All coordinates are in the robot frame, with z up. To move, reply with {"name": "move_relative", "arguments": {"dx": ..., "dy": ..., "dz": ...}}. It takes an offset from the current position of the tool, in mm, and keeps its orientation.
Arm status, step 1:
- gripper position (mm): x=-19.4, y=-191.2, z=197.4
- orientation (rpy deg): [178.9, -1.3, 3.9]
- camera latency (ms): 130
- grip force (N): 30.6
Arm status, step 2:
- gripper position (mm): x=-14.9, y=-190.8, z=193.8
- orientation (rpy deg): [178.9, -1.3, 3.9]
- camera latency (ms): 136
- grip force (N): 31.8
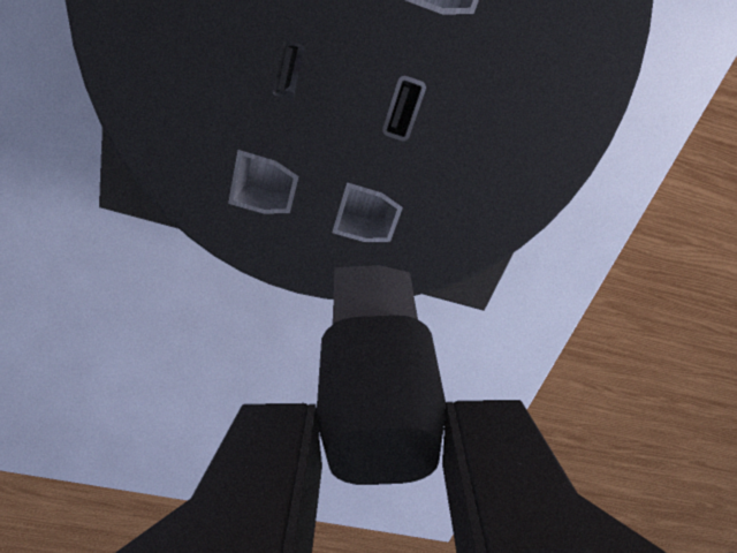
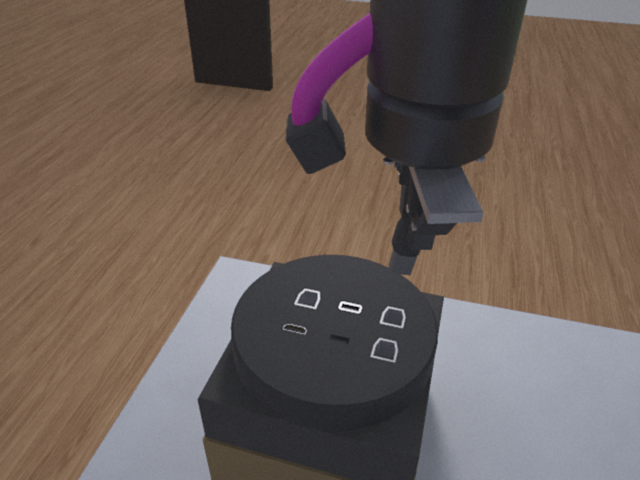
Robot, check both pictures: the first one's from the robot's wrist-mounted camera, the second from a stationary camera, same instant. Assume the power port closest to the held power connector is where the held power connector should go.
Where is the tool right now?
x=-14.9, y=-190.8, z=193.8
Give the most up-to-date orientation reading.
[178.9, -1.3, 3.9]
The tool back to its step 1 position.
{"name": "move_relative", "arguments": {"dx": -4.5, "dy": -0.4, "dz": 3.6}}
